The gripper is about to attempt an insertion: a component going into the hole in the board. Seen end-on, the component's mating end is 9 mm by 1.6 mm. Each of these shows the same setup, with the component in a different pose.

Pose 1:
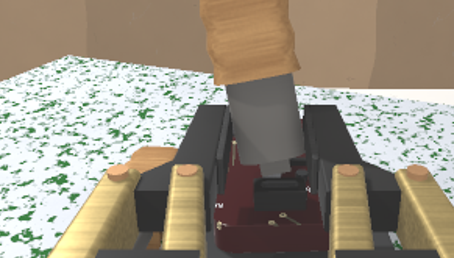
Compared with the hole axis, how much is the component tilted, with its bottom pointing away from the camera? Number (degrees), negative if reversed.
-12

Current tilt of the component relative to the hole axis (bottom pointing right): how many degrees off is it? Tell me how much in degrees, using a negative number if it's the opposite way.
11
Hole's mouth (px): [279, 184]
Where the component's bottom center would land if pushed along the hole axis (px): [276, 182]
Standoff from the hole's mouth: 3.1 mm

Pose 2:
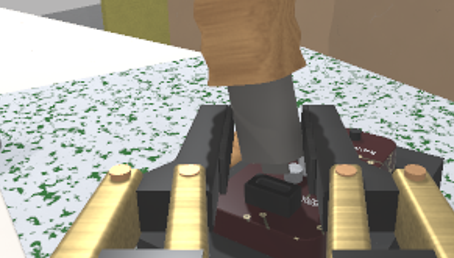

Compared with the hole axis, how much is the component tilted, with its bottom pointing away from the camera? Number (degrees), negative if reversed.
-9

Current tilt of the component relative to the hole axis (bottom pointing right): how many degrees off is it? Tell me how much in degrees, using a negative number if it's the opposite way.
11
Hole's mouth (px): [273, 184]
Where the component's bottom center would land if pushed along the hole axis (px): [276, 180]
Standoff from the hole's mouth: 2.6 mm
